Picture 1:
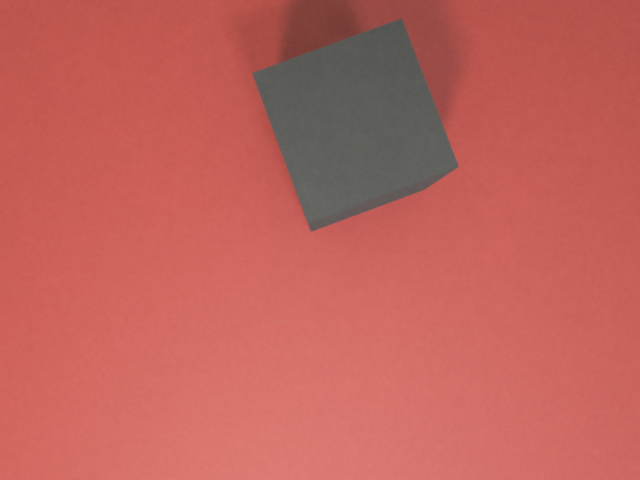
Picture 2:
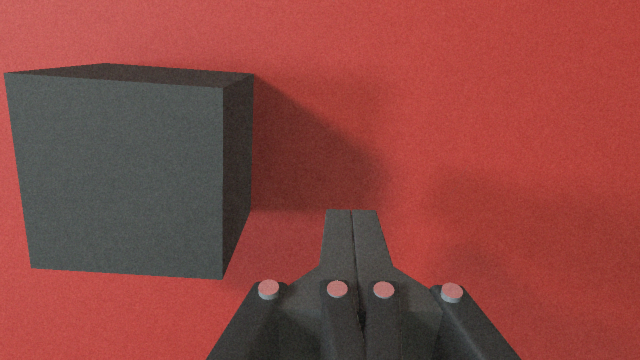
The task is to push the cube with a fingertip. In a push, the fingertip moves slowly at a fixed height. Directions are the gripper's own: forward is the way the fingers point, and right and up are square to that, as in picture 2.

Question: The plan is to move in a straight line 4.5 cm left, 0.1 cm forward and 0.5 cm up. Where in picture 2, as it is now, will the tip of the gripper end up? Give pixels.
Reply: (196, 217)

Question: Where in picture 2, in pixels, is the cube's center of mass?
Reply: (156, 158)

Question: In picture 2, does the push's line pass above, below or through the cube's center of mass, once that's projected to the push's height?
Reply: Below it

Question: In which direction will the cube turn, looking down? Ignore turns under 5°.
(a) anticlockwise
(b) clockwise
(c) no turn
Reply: b

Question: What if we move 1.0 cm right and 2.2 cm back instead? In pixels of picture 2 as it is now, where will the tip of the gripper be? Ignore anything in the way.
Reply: (393, 292)

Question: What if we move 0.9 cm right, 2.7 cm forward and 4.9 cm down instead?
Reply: (361, 283)

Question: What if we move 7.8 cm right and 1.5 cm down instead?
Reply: (592, 276)

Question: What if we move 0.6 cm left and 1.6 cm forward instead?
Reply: (328, 202)

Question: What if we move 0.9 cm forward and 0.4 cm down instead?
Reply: (347, 227)

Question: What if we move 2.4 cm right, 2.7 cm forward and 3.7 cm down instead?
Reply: (400, 263)
